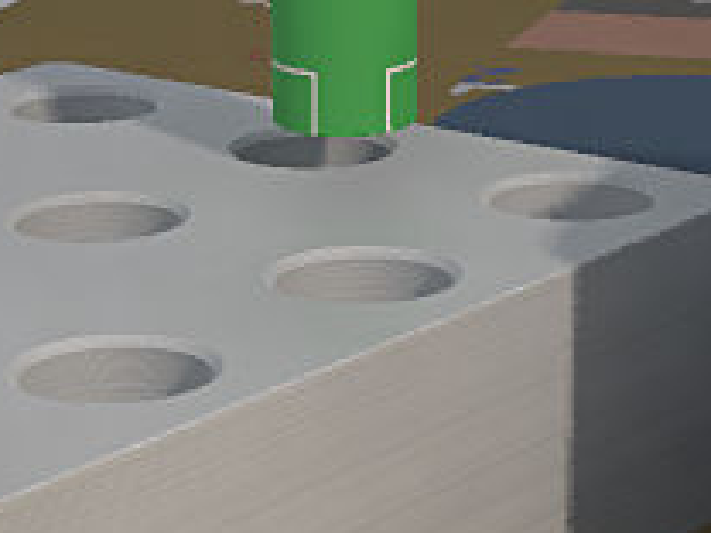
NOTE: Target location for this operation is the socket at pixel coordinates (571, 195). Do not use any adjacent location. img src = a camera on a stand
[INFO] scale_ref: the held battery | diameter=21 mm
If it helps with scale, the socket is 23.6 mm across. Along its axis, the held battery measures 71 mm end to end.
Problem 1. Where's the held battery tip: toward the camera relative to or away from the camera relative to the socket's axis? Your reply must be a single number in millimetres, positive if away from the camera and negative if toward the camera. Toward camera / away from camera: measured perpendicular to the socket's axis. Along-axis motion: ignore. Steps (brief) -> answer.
Tip at (345, 120), socket at (571, 195)
Gap along the axis ≈ 6.6 mm
Pushed straight in, it lands at (345, 165)
Its miss has a component of 31.0 px away from the camera
Scale that way ≈ 1.81 px/mm
Offset = 31.0 / 1.81 = 17.1 mm
Final answer: 17.1
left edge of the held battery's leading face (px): (273, 121)
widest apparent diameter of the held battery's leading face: 143 px
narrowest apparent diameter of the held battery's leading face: 36 px
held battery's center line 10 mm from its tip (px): (344, 51)
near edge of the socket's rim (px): (574, 217)
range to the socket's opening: 41.2 cm
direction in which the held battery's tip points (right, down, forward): [0.01, 0.88, 0.47]
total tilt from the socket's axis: 0°
